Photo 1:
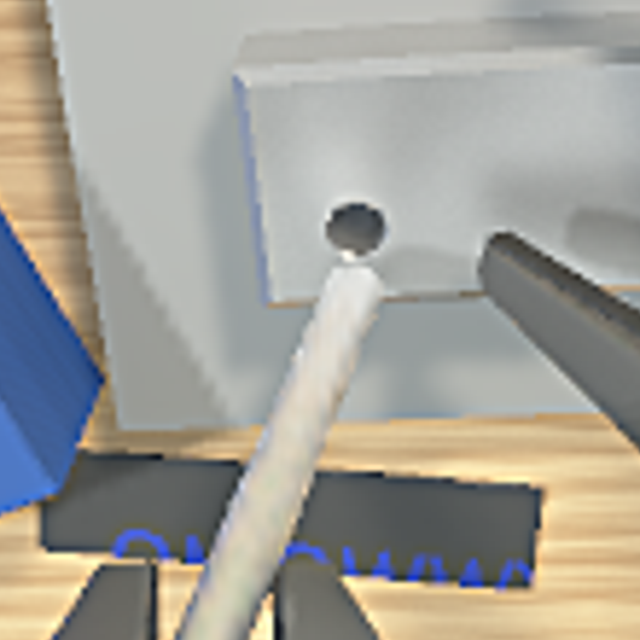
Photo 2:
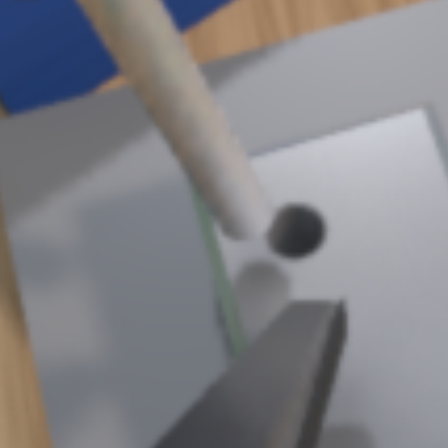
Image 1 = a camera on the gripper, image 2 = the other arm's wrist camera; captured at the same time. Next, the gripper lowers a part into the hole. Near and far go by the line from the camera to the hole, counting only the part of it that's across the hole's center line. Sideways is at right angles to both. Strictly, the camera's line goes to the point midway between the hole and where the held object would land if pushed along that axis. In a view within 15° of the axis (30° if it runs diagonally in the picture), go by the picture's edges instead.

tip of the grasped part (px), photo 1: (355, 287)
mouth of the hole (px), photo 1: (357, 230)
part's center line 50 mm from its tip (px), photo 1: (244, 559)
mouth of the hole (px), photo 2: (295, 231)
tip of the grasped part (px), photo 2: (246, 216)
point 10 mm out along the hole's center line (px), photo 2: (283, 191)
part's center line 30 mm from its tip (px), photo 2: (149, 51)
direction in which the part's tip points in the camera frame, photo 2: [0.16, 0.55, 0.82]
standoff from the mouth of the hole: 6 mm
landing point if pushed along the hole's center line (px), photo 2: (255, 241)
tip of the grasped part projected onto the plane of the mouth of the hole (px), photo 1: (358, 266)
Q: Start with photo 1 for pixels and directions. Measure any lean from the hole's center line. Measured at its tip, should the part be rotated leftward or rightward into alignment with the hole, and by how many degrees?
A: Leftward, 8°
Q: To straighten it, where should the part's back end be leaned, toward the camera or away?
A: It should be leaned toward the camera.
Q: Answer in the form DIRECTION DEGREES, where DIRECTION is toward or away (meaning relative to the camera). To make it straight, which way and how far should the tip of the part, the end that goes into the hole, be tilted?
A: away 9
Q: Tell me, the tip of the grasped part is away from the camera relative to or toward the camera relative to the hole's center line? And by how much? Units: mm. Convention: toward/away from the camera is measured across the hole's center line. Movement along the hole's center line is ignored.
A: away, 5 mm
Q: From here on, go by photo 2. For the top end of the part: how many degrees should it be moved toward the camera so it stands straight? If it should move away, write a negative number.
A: +10°
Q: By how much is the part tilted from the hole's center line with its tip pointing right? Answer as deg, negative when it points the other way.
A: 7
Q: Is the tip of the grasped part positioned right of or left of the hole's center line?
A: left
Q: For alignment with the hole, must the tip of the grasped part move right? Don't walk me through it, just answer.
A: yes
